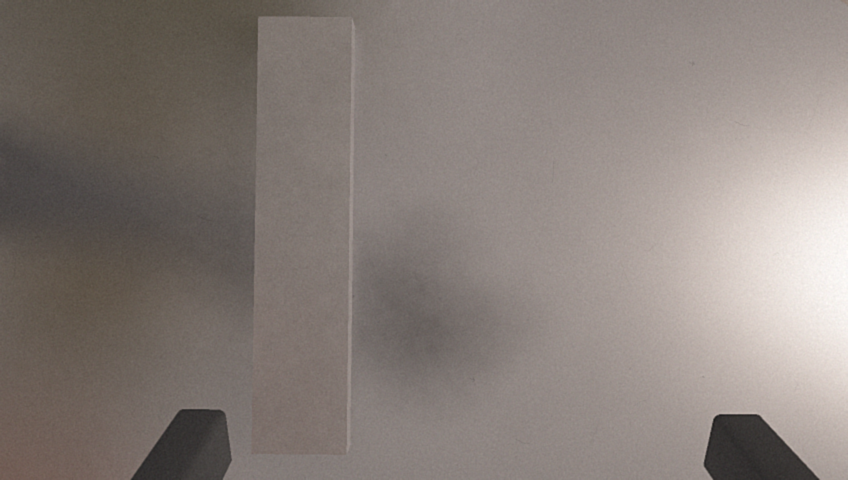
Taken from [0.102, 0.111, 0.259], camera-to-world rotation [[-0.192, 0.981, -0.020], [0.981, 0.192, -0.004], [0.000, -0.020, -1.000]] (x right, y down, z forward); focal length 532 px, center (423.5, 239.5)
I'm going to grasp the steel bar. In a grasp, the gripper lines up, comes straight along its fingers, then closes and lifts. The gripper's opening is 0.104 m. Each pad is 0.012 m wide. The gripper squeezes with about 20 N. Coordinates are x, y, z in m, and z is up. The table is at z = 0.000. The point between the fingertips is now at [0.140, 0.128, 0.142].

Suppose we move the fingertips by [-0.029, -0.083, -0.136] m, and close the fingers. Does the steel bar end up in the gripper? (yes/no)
yes

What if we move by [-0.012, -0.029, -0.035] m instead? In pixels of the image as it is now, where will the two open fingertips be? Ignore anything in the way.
[184, 331] and [548, 335]

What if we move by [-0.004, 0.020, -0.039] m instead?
[347, 389] and [703, 393]

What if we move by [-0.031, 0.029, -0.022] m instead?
[392, 308] and [792, 312]

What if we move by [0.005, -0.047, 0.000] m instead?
[13, 419] and [489, 423]

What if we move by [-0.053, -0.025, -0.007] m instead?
[181, 180] and [629, 184]

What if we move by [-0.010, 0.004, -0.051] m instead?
[307, 350] and [639, 353]

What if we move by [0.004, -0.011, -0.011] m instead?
[197, 427] and [634, 431]
